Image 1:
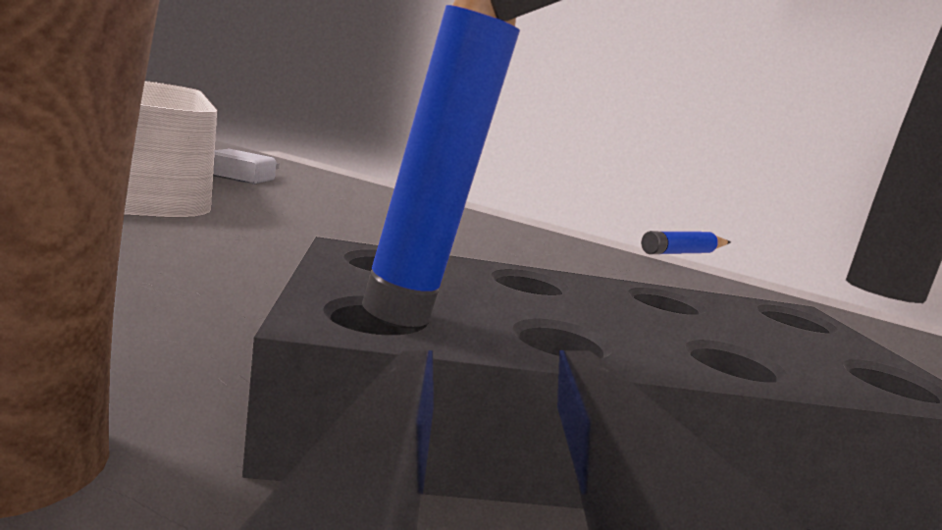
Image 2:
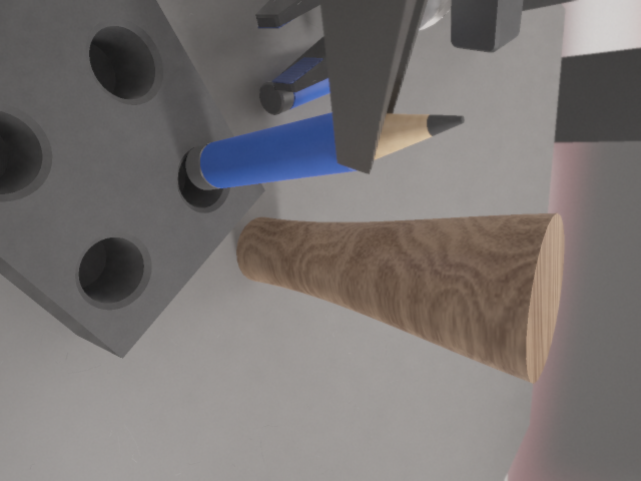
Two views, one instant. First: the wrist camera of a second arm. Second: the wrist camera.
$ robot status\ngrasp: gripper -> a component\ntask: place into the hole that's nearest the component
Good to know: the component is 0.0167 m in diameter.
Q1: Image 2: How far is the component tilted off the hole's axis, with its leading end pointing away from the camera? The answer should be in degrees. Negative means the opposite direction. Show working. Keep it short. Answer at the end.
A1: Leading end at (204, 168)
50 mm back along its center line: (299, 150)
If it were straight, that would be at (307, 170)
The difference has a component of 7.4 px nearer to the camera
At about 2.09 px/mm, that's 7.4 / 2.09 = 3.5 mm
Its rear end leans asin(3.5 / 50) = 4° that way, so its leading end points further from the camera
=> 4
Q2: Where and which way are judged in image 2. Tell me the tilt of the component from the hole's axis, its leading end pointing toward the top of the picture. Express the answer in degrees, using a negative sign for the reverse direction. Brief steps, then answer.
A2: Leading end at (204, 168)
50 mm back along its center line: (299, 150)
If it were straight, that would be at (307, 170)
The difference has a component of 19.3 px toward the top of the picture
At about 3.33 px/mm, that's 19.3 / 3.33 = 5.8 mm
Its rear end leans asin(5.8 / 50) = 7° that way, so its leading end points toward the bottom of the picture
=> -7
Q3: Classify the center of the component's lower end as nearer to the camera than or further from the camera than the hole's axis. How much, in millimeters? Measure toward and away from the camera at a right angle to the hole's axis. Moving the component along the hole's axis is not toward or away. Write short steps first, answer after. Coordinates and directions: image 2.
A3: Image 2: leading end at (204, 168), hole at (205, 179)
Image 1: leading end at (394, 314), hole at (376, 314)
Let g be the gap along the axis, d the offset away from image 2's camera, and s the offset downward in image 2
s ≈ -4.4 mm
In image 2 it looks -0.6 mm out along the axis: 0.62 g + 0.79 d + 0.02 s = -0.6
In image 1 it looks 0.5 mm out along the axis: 0.93 g - 0.27 d + 0.23 s = 0.5
Solving: g = 1.2 mm, d = -1.6 mm
=> nearer, 1.6 mm
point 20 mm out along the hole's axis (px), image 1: (387, 235)
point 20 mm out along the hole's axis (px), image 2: (241, 181)
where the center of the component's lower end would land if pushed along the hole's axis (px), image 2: (202, 168)
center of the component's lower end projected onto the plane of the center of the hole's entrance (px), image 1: (394, 318)
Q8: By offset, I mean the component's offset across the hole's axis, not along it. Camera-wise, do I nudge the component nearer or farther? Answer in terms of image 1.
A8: farther
